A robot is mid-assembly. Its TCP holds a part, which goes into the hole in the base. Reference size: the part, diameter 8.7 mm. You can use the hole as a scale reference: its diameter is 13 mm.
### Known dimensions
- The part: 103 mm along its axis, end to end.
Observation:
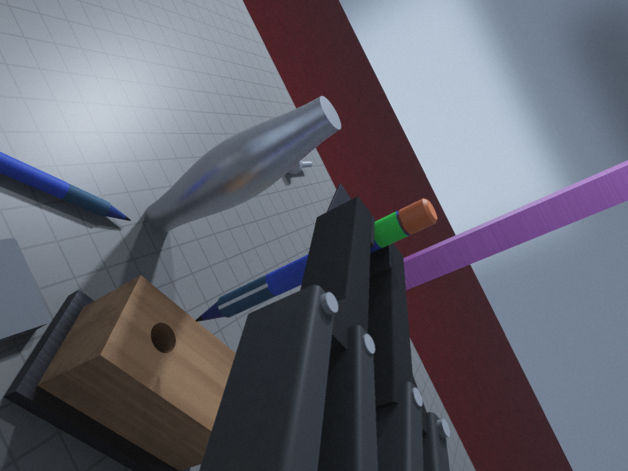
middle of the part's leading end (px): (196, 320)
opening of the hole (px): (163, 337)
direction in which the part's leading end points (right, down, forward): [-0.81, 0.41, 0.41]
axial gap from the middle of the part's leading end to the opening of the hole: 19.0 mm
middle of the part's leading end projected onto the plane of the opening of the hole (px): (163, 336)
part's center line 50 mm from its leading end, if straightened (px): (296, 273)
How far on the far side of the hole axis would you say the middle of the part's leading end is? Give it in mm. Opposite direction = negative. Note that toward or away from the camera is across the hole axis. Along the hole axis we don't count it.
+0.3
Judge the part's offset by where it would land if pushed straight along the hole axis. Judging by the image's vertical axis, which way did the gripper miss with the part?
Up
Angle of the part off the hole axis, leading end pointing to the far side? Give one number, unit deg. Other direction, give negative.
-0.2
